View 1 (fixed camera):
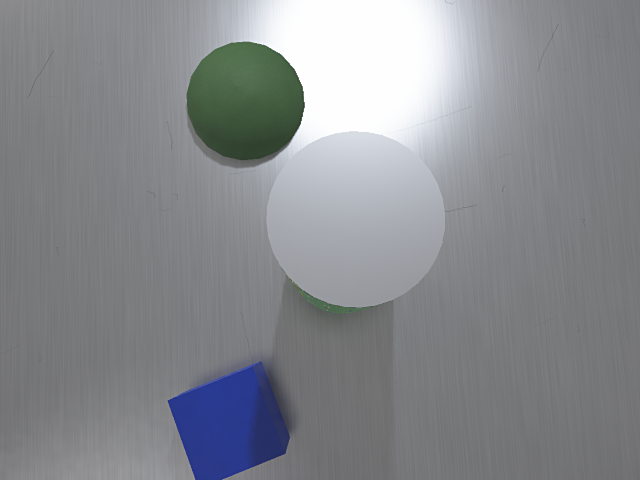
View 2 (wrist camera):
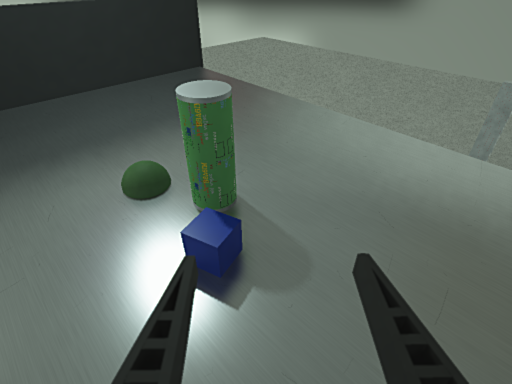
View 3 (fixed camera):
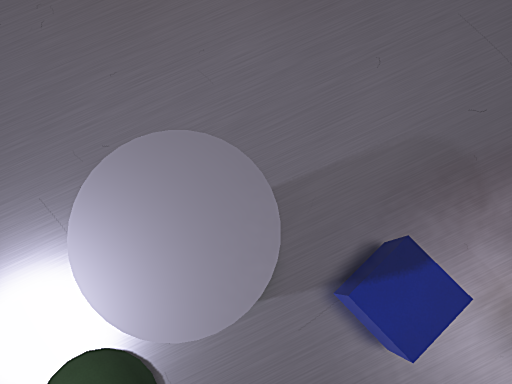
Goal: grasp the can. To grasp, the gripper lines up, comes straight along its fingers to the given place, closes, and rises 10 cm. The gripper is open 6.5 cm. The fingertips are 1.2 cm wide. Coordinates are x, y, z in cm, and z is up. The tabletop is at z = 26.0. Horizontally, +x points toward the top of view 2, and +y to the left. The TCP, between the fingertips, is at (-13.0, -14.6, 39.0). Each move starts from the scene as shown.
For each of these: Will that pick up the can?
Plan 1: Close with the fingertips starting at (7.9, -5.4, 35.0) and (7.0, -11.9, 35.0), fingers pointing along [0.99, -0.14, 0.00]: Yes.
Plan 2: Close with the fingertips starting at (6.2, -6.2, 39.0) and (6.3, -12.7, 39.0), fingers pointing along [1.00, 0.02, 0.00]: No.
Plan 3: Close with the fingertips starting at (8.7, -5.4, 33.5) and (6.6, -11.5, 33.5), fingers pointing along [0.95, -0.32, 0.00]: Yes.
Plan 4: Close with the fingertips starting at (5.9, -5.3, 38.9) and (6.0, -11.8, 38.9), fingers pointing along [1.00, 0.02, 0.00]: No.
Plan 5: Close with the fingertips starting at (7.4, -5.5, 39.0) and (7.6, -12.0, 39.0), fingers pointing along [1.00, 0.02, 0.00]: Yes.
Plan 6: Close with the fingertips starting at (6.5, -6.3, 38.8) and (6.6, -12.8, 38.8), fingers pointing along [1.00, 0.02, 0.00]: No.
